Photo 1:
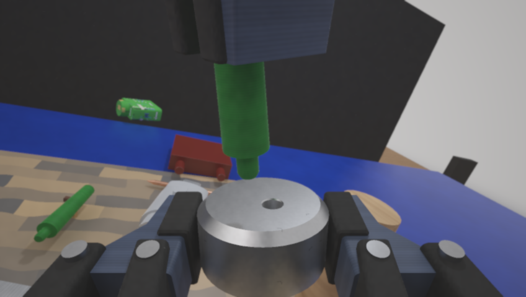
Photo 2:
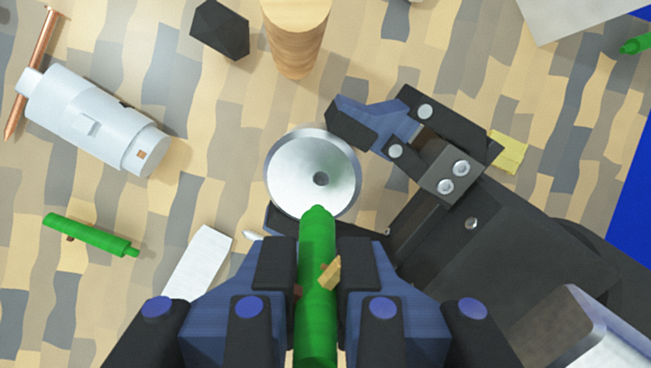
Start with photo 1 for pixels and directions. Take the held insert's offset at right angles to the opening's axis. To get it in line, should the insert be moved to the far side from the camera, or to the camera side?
To the far side from the camera, 3.5 mm.
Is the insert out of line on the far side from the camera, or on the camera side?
On the camera side, 3.5 mm.
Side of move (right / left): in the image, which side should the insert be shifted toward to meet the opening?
Right
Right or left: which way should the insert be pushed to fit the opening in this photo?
It should be pushed to the right.
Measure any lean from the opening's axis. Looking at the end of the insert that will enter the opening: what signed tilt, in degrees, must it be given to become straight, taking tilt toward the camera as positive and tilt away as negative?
10°
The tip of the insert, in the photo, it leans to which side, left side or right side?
right
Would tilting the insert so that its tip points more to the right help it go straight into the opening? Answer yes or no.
no
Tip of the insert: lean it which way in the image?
Left
